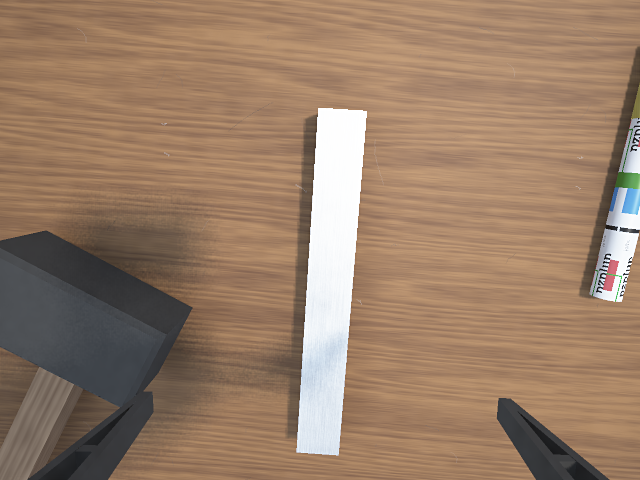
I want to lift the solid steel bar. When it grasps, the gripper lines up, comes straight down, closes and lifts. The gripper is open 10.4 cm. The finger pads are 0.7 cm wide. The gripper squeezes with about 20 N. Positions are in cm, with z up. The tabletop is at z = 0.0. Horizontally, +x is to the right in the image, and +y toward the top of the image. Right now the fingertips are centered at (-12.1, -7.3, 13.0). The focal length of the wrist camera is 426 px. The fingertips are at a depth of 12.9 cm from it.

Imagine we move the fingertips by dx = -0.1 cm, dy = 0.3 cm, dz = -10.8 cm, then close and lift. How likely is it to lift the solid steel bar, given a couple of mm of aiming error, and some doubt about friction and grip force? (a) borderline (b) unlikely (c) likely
a
